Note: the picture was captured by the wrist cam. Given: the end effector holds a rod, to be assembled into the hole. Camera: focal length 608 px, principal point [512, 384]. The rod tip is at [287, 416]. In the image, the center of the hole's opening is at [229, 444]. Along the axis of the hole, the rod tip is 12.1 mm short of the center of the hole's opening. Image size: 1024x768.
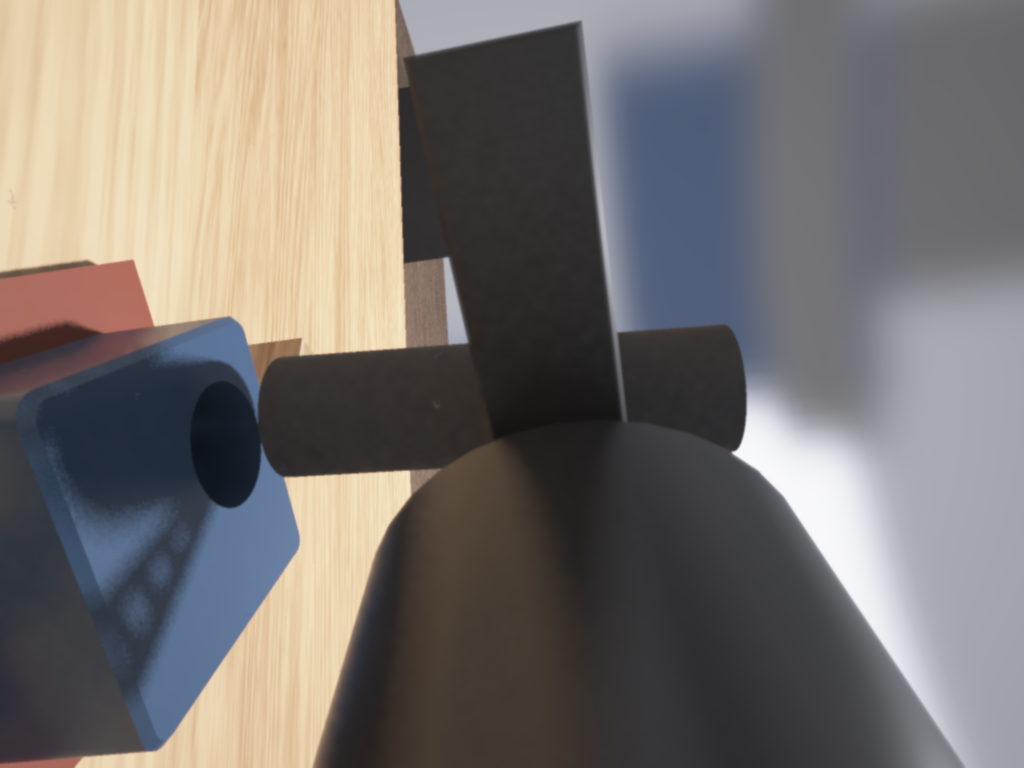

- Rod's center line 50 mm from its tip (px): [510, 402]
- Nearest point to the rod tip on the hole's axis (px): [282, 437]
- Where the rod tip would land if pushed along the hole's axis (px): [235, 423]
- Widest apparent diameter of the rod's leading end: 121 px
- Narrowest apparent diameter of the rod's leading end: 54 px
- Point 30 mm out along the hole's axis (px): [362, 427]
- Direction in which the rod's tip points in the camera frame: [-0.99, 0.07, 0.08]
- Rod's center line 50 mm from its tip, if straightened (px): [508, 389]
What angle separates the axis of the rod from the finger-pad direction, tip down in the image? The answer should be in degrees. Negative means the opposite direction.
-5
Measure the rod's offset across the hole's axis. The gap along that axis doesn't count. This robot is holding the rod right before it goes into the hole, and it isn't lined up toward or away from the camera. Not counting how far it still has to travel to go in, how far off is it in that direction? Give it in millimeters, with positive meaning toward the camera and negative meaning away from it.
-3.6 mm
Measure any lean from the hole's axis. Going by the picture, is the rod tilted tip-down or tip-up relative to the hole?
tip-up
